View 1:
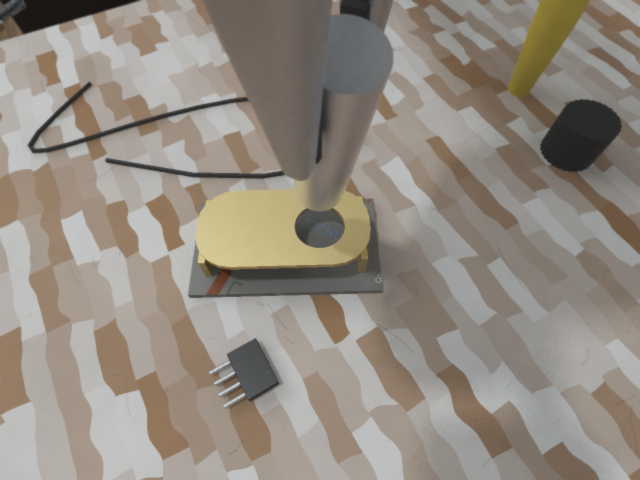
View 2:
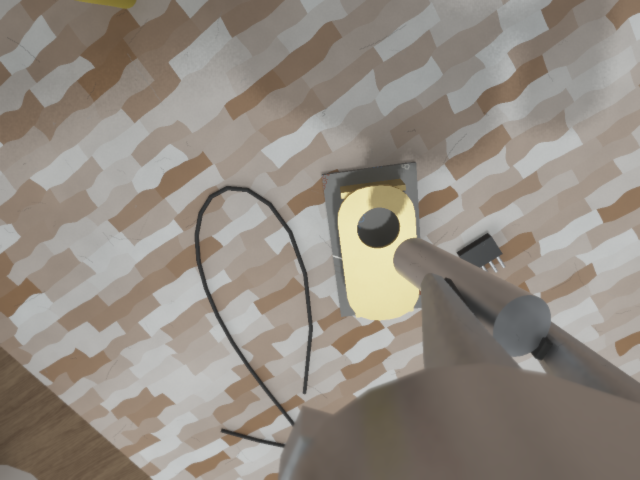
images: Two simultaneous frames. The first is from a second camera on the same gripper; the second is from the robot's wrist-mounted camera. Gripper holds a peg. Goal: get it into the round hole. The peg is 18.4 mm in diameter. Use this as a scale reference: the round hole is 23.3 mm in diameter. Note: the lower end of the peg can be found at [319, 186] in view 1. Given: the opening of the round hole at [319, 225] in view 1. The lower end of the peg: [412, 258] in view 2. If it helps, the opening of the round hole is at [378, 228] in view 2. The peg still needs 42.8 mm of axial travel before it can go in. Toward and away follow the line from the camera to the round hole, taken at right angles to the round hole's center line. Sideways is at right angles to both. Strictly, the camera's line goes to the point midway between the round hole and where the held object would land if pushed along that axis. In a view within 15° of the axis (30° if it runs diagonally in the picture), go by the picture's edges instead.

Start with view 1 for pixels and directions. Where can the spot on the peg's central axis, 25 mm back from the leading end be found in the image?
[325, 154]

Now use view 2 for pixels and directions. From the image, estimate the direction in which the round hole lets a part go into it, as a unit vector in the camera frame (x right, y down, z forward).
[0.01, -0.35, 0.93]

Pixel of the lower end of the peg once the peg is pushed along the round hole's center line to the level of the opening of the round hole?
[396, 226]

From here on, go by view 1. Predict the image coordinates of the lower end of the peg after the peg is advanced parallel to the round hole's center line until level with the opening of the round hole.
[320, 243]

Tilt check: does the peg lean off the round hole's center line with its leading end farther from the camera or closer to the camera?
Farther

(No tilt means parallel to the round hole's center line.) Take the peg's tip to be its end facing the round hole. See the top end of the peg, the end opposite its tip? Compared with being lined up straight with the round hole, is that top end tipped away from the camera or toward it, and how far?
Toward the camera, 14.3 degrees.

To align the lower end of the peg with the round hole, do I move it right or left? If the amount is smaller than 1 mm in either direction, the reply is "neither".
neither

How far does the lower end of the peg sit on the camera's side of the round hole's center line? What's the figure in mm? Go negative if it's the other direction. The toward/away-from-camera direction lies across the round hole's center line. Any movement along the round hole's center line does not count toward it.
9

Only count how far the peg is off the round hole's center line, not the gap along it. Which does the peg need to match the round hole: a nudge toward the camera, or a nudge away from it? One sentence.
It needs a nudge away from the camera.

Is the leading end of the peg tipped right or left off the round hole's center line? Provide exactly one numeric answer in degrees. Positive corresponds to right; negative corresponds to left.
-5.0

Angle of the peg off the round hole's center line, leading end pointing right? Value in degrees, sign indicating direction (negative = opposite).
-5.0
